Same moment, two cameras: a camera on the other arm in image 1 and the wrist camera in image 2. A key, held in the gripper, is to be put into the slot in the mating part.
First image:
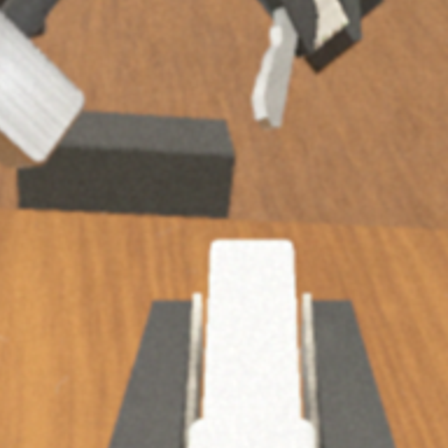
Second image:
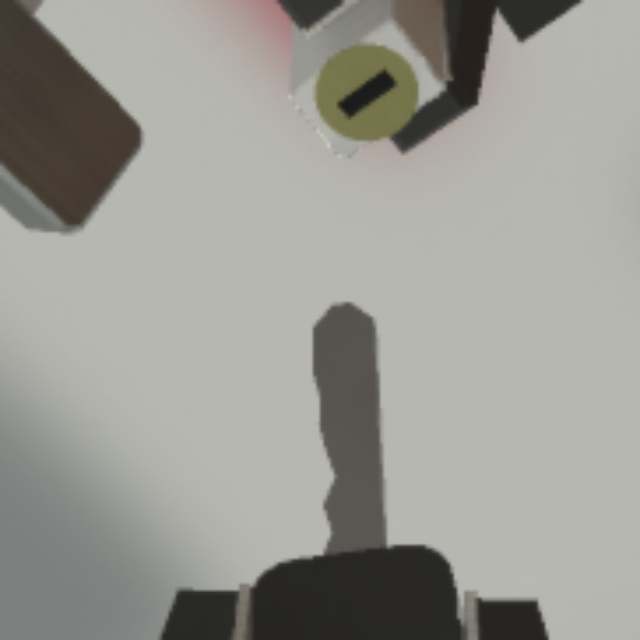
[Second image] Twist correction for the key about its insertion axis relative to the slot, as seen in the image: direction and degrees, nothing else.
counterclockwise 26.6°
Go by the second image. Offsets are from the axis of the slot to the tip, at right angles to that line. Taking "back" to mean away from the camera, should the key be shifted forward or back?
forward
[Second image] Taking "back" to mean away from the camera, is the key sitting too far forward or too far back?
too far back
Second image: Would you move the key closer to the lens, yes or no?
Yes
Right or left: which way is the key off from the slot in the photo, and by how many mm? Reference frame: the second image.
Left, 3 mm
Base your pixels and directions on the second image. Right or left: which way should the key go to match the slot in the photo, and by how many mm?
Right, 3 mm
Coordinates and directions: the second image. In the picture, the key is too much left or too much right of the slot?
Too much left
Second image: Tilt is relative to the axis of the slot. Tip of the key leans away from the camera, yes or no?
No
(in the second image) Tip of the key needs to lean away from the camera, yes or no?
Yes
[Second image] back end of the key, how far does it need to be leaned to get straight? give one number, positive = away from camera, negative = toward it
-8.1°
